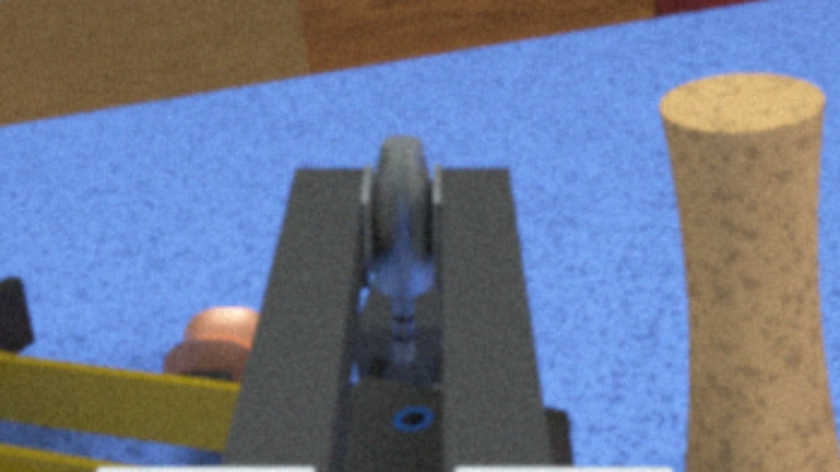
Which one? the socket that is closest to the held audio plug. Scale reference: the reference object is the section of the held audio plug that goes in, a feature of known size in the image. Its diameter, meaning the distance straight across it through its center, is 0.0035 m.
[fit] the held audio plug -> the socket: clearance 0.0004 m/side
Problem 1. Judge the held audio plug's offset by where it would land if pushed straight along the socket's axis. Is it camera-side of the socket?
No.
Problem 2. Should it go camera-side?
Yes.
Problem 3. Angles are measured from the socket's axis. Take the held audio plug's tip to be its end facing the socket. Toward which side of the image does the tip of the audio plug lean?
Left
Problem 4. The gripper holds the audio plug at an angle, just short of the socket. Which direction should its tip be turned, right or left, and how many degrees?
Right, 7.4 degrees
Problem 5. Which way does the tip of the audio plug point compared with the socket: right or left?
Left
